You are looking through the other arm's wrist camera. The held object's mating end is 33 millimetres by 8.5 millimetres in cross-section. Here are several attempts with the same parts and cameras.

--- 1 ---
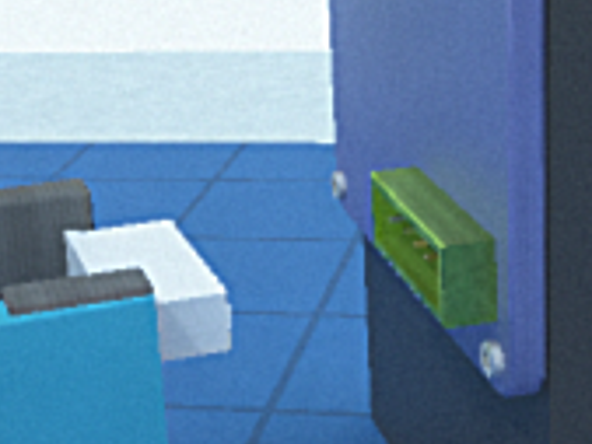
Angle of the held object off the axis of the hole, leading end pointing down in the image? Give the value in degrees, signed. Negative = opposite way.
-1

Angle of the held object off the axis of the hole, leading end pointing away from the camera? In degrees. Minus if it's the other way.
5

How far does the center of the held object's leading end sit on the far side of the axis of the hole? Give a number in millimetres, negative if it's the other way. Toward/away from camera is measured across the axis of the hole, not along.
7

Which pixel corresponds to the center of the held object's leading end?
(199, 281)

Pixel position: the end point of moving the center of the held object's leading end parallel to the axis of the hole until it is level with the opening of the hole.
(394, 255)

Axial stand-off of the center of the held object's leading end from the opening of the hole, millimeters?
29 mm

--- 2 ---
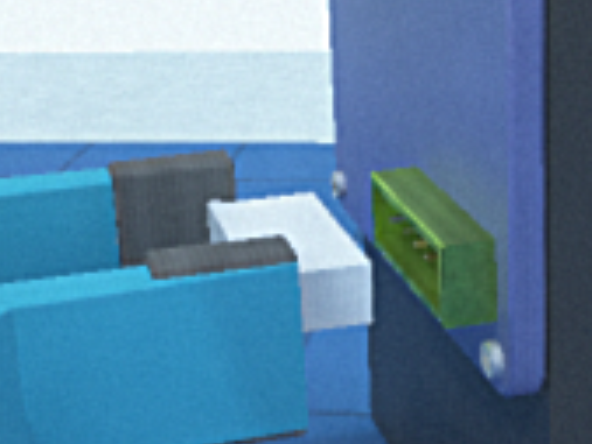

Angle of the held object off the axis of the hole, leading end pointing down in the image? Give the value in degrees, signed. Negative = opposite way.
0

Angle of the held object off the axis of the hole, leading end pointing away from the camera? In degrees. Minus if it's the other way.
0

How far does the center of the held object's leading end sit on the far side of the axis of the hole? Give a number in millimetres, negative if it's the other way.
0

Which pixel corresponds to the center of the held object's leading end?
(342, 253)

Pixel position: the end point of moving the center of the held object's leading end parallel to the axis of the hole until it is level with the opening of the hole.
(404, 245)

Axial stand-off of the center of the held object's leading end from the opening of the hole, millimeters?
9 mm

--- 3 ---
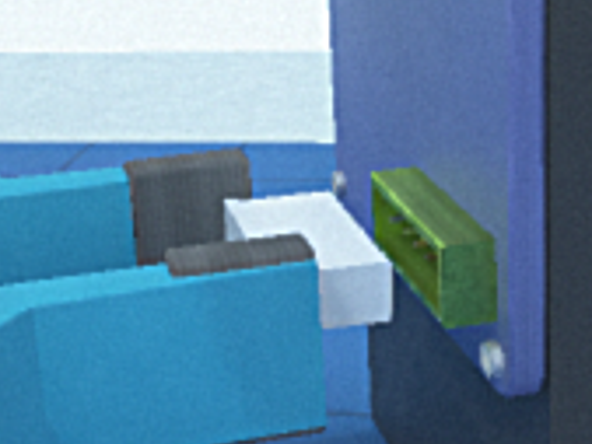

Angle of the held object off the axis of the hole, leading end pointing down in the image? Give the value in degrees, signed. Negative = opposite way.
0

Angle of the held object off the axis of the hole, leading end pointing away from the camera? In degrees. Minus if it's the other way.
0

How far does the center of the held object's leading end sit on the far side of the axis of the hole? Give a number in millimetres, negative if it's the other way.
0

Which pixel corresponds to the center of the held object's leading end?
(359, 251)

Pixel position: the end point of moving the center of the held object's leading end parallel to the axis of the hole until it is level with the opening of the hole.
(404, 245)

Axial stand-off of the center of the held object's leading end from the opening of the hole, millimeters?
7 mm

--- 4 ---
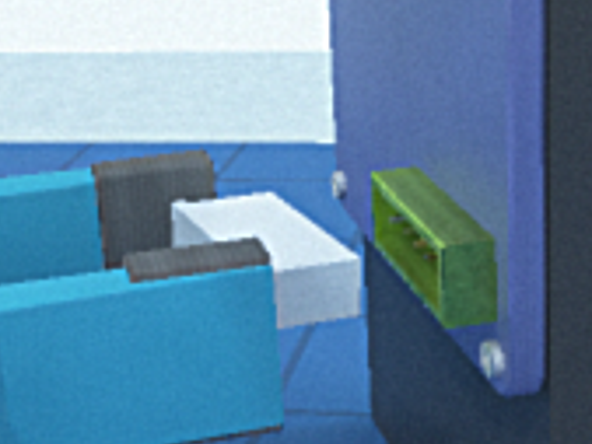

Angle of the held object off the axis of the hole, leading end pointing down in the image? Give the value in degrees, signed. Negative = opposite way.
-1

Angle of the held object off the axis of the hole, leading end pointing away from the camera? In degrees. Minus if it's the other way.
10

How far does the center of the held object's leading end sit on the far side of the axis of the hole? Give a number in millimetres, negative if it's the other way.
9

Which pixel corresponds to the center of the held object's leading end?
(314, 250)

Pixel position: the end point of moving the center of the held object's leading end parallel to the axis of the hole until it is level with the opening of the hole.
(388, 240)

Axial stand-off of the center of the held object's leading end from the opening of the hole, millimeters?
11 mm

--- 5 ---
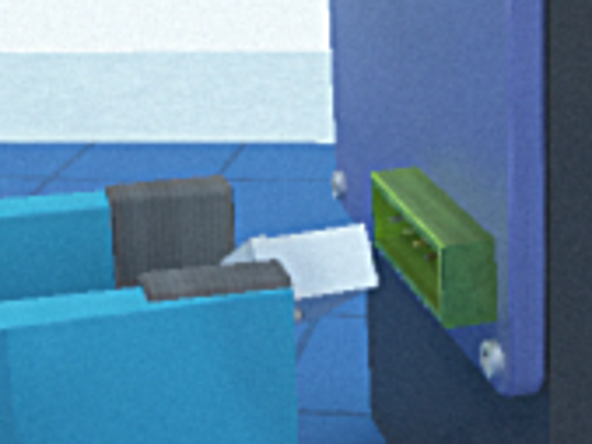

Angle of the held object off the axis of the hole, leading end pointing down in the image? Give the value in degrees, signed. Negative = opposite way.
-1

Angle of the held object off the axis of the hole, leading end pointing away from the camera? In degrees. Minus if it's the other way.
7

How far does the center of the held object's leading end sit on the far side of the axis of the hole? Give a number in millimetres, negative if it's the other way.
1

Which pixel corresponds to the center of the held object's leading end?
(335, 276)

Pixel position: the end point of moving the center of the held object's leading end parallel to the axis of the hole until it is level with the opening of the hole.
(405, 267)

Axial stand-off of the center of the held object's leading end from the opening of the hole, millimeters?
11 mm

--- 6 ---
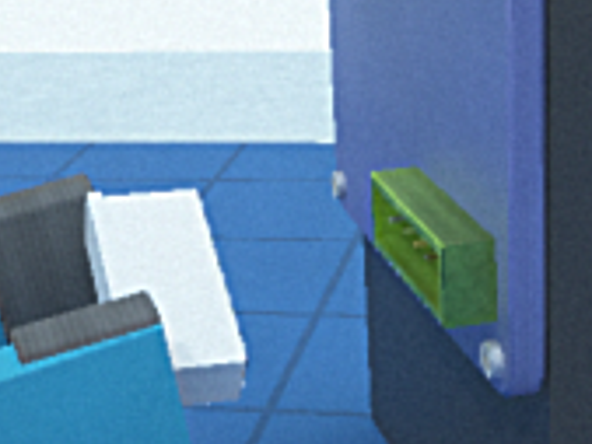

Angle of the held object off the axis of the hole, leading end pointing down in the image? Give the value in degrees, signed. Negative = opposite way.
2

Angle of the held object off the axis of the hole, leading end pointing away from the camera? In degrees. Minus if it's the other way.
5

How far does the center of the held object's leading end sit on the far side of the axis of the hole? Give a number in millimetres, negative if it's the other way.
4

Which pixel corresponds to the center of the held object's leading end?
(218, 290)

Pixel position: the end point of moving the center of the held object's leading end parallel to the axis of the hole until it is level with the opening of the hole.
(399, 267)

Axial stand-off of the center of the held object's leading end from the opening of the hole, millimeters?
27 mm

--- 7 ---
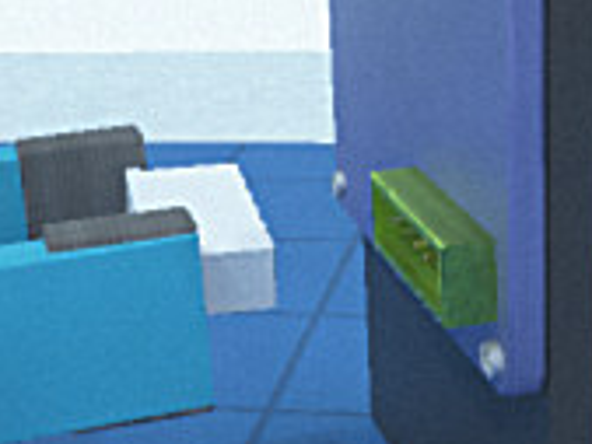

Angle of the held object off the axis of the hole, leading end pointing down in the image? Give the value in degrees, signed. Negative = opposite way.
2

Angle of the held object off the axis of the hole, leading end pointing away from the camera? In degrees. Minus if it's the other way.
-2

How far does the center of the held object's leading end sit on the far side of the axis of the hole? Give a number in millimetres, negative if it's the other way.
-4

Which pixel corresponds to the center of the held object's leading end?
(255, 231)

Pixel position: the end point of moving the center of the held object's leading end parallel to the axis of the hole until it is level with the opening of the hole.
(407, 212)

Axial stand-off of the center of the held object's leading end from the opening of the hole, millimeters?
22 mm

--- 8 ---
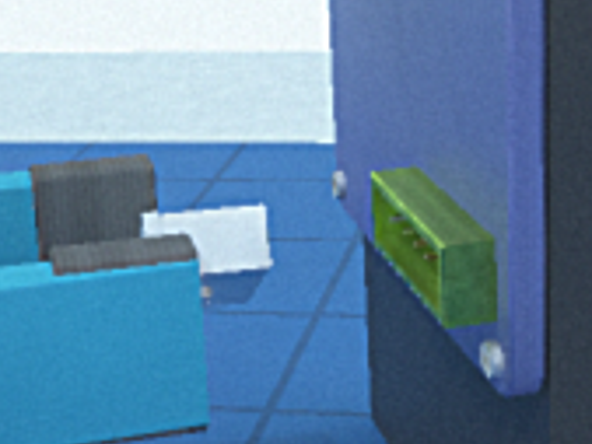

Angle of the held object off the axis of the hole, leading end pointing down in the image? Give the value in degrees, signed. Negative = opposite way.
2

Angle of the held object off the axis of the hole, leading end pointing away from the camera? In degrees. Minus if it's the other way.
-3

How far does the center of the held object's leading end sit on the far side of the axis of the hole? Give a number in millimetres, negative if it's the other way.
4

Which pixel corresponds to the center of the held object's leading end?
(256, 257)

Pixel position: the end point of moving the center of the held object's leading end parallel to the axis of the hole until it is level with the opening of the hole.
(397, 239)

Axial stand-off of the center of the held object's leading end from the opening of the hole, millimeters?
21 mm
